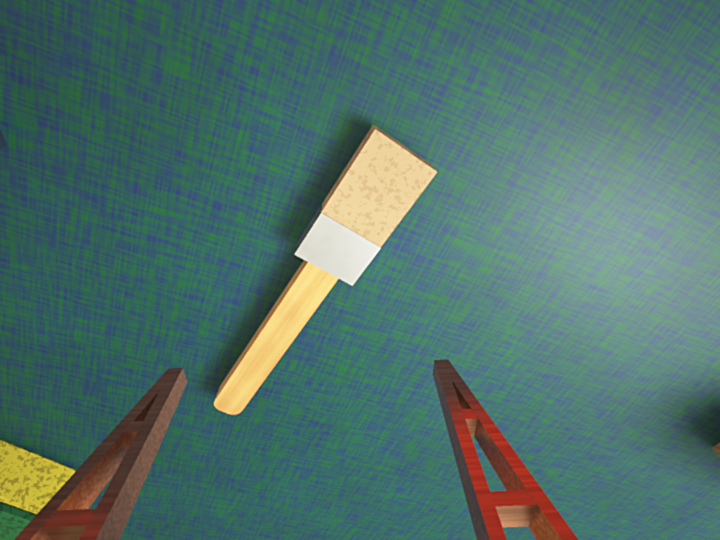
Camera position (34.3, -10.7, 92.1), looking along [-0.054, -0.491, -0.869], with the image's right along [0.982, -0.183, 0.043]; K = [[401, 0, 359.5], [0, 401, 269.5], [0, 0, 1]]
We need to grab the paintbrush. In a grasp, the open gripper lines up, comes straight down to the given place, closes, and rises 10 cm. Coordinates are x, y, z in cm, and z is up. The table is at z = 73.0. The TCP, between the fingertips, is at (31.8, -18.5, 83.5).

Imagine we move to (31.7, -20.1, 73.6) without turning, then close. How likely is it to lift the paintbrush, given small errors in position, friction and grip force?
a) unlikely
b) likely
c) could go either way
b

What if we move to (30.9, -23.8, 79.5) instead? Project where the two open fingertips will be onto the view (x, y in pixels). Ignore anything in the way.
(245, 399) and (406, 393)

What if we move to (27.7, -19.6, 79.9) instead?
(126, 345) and (313, 339)

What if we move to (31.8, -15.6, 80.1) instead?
(183, 231) and (403, 226)

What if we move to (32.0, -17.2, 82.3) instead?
(187, 312) and (427, 305)
